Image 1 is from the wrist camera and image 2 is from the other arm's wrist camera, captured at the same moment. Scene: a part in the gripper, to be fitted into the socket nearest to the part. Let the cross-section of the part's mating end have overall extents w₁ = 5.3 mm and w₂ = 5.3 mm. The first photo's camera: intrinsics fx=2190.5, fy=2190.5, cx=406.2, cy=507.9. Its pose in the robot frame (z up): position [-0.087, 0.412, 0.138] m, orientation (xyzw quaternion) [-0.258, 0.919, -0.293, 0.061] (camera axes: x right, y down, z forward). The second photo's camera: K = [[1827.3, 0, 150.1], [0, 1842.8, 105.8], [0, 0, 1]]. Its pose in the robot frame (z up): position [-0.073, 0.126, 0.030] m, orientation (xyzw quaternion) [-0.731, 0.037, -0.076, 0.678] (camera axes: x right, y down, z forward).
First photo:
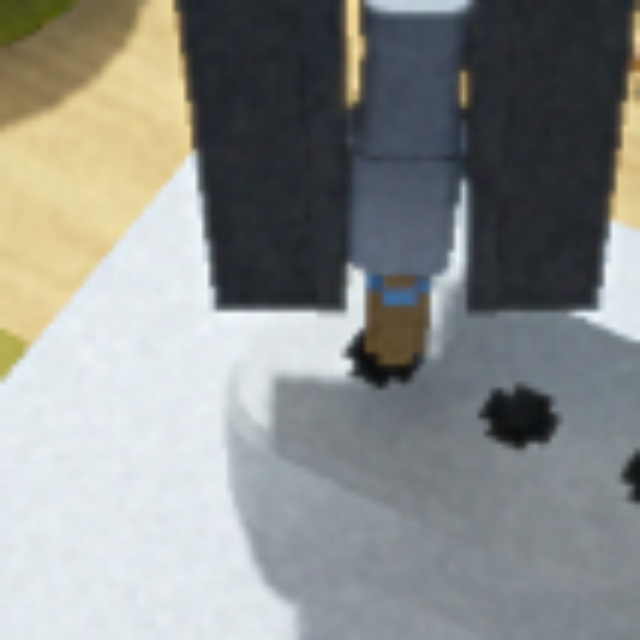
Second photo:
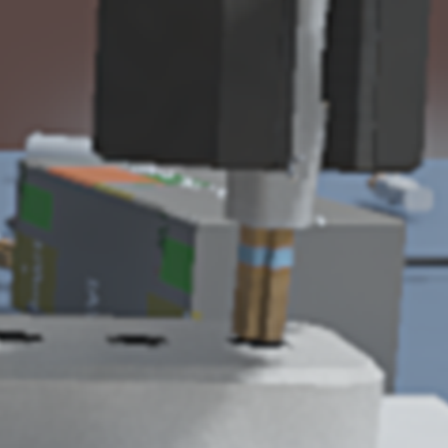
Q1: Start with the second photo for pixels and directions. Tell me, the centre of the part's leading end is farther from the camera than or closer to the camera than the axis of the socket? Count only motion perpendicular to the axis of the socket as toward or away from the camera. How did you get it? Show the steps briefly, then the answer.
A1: The second photo: lower end at [257, 334], socket at [259, 342]
The first photo: lower end at [395, 342], socket at [383, 356]
Let g be the gap along the axis, d the offset away from the second photo's camera, and s the offset to the right in the second photo
s ≈ -0.2 mm
In the second photo it looks 0.8 mm out along the axis: 0.98 g + 0.19 d = 0.8
In the first photo it looks 1.2 mm out along the axis: 0.63 g - 0.58 d + 0.52 s = 1.2
Solving: g = 1.0 mm, d = -1.1 mm
Answer: Closer
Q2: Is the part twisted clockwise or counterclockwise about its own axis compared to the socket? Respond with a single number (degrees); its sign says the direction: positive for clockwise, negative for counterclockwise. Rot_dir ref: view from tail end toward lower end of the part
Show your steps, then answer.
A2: Across its lower end, its midline runs from [238, 336] to [275, 332]
Matched to the socket, that would run from [232, 333] to [282, 335]
So it's rolled about 28° counterclockwise
Answer: -28
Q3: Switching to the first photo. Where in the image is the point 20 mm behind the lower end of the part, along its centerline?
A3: [405, 171]
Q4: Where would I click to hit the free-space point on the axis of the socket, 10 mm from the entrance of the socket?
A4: [387, 278]
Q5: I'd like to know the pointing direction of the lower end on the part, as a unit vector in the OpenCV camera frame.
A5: [-0.04, 0.60, 0.80]
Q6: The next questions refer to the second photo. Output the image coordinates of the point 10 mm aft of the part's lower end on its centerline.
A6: [266, 238]
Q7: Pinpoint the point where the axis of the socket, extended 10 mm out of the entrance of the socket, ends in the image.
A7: [265, 246]
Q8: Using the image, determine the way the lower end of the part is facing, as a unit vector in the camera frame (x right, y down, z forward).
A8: [-0.08, 0.99, 0.10]
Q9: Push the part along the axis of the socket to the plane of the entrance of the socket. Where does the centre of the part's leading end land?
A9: [256, 344]
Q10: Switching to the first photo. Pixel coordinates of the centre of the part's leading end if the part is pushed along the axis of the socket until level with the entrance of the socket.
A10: [395, 349]
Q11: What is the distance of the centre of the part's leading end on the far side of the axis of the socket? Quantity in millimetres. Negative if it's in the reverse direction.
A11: 0.8
